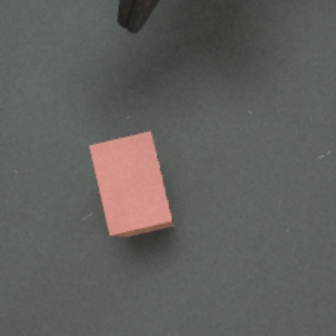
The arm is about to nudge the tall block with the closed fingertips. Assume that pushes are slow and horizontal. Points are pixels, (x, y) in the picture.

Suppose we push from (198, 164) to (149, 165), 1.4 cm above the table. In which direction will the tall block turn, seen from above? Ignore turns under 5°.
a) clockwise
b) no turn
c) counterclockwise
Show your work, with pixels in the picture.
In the picture, it goes mostly left.
The center of mass is at (136, 190). Projected to the push's height, it's at (140, 195).
The push's line passes above the center of mass.
Pushing left, above the center of mass, turns it counterclockwise.
Answer: c
